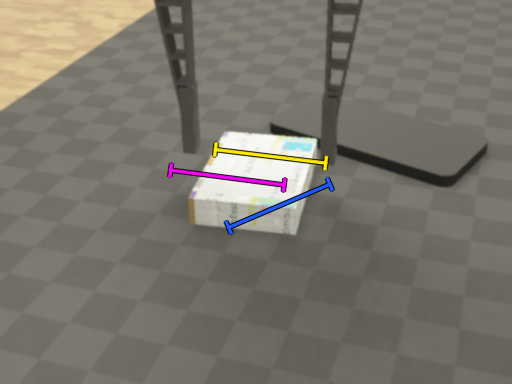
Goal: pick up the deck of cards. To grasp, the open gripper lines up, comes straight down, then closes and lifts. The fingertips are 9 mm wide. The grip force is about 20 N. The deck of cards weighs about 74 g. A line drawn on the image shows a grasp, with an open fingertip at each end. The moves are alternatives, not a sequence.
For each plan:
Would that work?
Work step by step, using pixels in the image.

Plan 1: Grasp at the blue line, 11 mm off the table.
Open fingertips: (228, 227) and (329, 184)
Way in: clear.
The fingers overlap it by 6 mm from their tips.
They meet a corner or a slope.
That's too steep for friction to hold.
Answer: No.

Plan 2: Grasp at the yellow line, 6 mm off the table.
Open fingertips: (215, 149) and (325, 163)
Way in: clear.
The fingers overlap it by 11 mm from their tips.
Width at the pads: 61 mm
Once gripped, the pads press on it head-on.
Weight: about 74 g
Center of mass: (257, 178), 35 mm horizontally from the middle of where it's gripped
The pads can hold that.
Answer: Yes.
